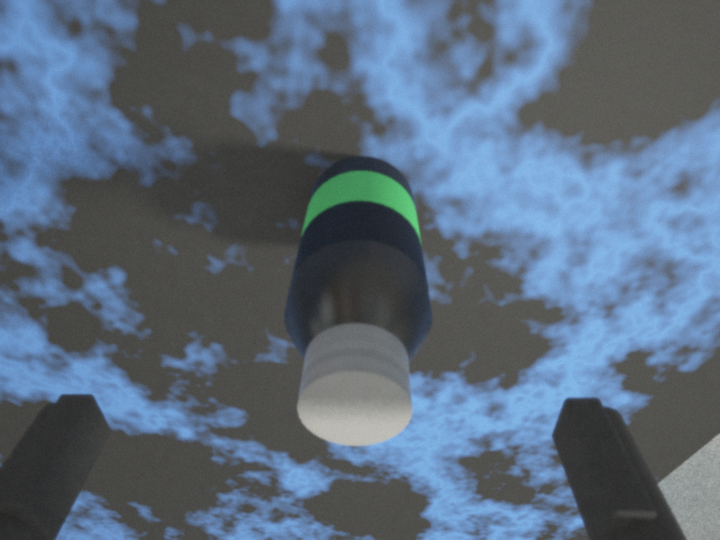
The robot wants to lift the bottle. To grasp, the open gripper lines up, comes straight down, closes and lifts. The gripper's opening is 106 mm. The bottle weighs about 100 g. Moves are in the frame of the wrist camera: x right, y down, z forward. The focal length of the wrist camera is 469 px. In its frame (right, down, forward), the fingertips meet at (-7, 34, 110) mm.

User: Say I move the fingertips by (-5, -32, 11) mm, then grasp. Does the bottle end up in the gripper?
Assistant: No
